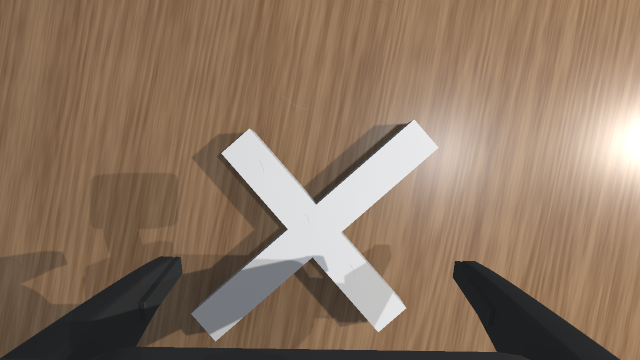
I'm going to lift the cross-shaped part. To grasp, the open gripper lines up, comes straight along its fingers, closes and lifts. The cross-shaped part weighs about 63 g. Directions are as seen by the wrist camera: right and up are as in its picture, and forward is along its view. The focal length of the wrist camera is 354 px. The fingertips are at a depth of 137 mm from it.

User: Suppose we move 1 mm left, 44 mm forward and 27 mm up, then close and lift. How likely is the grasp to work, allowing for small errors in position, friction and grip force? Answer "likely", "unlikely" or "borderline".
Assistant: borderline
